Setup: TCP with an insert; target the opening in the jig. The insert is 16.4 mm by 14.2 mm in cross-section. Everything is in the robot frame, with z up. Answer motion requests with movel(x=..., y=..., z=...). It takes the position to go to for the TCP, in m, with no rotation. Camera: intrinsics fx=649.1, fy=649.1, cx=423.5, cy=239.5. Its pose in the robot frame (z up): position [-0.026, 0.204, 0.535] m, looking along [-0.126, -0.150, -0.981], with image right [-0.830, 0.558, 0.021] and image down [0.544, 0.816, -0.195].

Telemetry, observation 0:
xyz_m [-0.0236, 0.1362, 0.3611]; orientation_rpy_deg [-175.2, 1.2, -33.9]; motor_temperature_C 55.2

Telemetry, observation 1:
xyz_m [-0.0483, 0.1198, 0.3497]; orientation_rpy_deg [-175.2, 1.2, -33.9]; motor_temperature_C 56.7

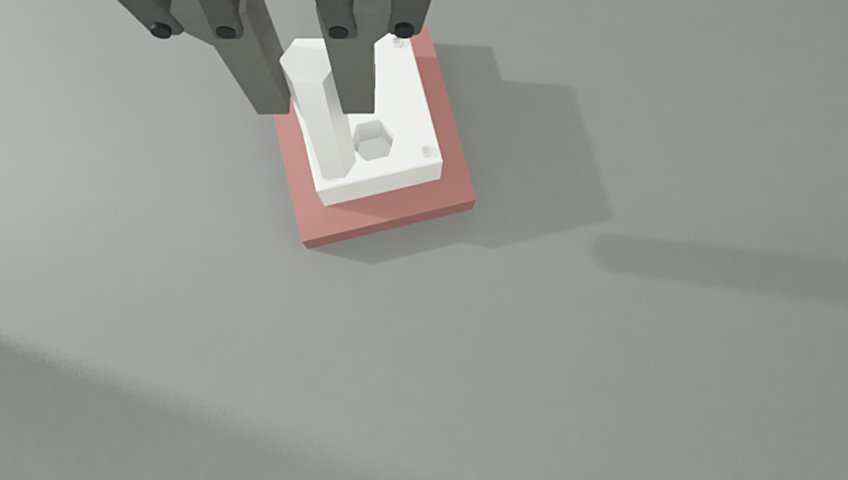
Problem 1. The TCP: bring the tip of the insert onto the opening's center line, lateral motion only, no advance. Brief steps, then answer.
Now at [-0.0483, 0.1198, 0.3497]
Move by [-0.0194, -0.0058, 0.0000]
x: -0.0483 - 0.0194 = -0.0677
y: 0.1198 - 0.0058 = 0.1140
z: 0.3497 + 0.0000 = 0.3497
=> movel(x=-0.0677, y=0.1140, z=0.3497)
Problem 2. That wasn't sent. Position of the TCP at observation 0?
[-0.0236, 0.1362, 0.3611]
